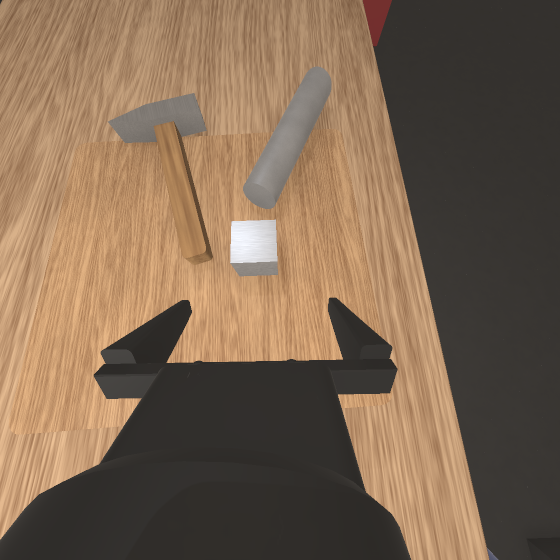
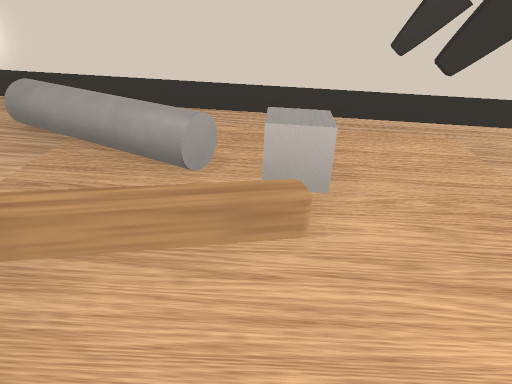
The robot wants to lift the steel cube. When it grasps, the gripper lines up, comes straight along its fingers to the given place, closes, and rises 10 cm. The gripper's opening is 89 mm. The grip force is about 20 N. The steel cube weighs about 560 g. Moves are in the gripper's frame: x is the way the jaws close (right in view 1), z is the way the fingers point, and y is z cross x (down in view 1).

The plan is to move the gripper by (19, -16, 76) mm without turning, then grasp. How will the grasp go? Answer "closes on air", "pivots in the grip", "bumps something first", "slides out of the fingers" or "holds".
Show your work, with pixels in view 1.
Open fingertips: (238, 249) and (331, 248)
Their height above the table: 30 mm
Way in: a finger hits the steel cube at (234, 261).
Answer: bumps something first

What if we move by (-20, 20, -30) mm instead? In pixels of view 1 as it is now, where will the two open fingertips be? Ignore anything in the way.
(139, 366) and (300, 363)
